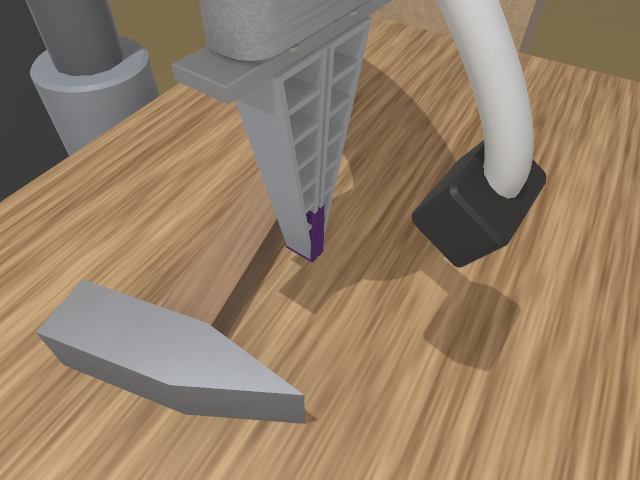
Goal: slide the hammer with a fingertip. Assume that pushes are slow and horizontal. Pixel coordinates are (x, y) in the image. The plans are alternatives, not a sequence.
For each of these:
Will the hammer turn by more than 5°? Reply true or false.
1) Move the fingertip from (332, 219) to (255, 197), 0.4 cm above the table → true
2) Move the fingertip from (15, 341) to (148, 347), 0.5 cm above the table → false
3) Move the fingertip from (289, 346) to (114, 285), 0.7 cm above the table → true
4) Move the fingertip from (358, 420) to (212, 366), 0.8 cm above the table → true
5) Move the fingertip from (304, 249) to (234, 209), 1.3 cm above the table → true
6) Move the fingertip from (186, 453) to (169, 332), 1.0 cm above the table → false
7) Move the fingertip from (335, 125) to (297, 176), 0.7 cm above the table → false
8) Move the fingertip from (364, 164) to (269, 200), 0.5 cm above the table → true
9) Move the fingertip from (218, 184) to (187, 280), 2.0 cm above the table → true
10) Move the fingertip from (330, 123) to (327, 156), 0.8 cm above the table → false
